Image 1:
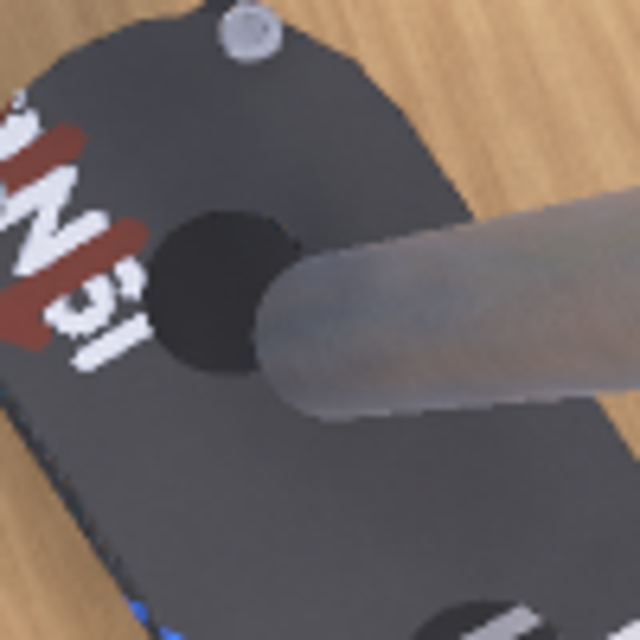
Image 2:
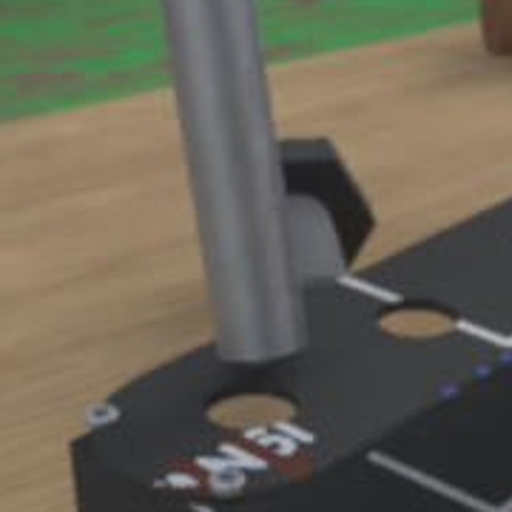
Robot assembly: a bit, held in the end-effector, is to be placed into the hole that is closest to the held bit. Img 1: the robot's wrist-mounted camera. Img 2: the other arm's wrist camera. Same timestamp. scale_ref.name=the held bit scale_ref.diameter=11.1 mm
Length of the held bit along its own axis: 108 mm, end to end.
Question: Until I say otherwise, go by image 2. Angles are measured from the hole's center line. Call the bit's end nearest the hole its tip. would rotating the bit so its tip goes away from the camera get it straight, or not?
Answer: yes
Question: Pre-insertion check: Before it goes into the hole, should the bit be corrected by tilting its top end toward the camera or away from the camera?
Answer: Its top end should be tilted 16° toward the camera.
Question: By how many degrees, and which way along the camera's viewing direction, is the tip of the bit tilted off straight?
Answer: 16° toward the camera
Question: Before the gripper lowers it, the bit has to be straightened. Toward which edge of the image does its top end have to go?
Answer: Right
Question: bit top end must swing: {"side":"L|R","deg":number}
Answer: {"side":"R","deg":7}
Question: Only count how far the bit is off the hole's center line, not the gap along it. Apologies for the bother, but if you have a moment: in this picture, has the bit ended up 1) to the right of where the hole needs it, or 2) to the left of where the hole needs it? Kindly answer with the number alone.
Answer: 1
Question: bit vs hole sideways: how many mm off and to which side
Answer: 2 mm, right
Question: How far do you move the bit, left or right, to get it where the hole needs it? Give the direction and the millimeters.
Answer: 2 mm left
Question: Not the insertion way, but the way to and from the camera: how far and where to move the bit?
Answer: 6 mm closer to the camera
